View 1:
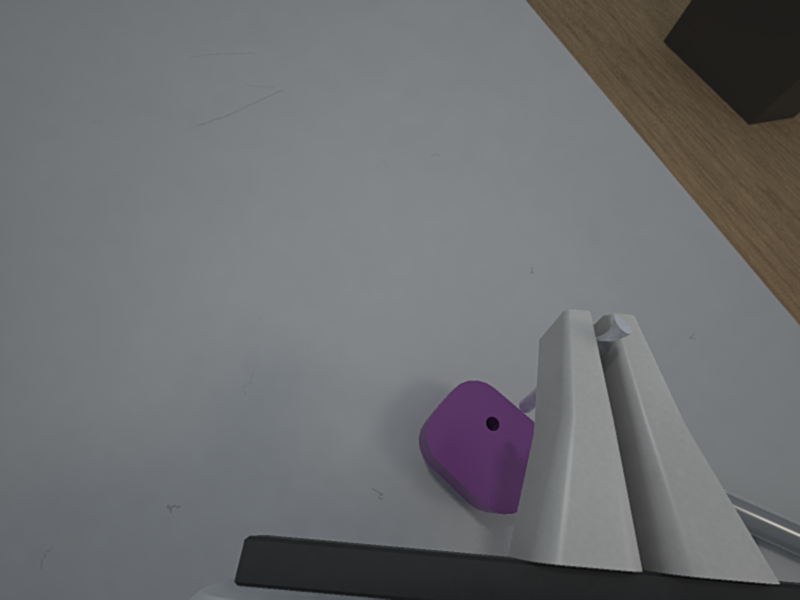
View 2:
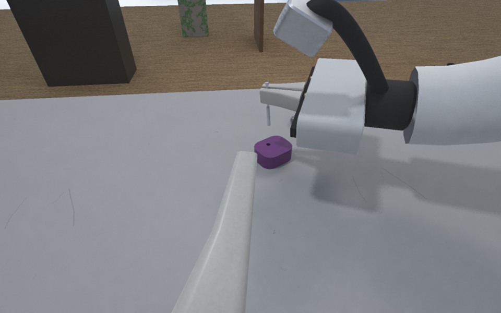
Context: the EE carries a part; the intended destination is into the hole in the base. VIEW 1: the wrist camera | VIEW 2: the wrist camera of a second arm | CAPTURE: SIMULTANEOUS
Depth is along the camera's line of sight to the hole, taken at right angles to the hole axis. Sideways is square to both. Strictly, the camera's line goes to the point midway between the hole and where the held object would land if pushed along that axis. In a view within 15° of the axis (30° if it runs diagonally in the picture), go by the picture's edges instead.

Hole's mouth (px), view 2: [268, 144]
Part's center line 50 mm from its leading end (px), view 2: [266, 85]
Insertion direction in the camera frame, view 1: [-0.12, 0.46, 0.88]
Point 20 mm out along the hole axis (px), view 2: [269, 130]
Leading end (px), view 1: [525, 406]
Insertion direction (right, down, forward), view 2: [0.00, 0.78, 0.63]
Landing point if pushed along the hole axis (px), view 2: [268, 143]
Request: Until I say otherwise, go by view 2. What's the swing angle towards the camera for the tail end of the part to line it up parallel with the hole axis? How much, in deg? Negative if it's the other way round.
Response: -3
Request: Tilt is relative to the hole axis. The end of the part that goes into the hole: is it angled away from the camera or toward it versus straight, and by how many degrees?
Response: Away from the camera, 3°
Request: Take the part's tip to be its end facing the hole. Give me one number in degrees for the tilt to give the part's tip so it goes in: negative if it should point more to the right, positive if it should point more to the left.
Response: +4°
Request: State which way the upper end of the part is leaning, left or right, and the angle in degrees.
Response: Left, 4 degrees
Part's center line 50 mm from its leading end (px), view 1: [613, 332]
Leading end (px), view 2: [268, 125]
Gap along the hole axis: 26.6 mm
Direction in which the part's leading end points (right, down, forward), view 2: [0.08, 0.74, 0.67]
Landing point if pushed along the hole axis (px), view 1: [495, 422]
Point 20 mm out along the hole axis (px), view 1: [513, 413]
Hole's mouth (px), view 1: [492, 423]
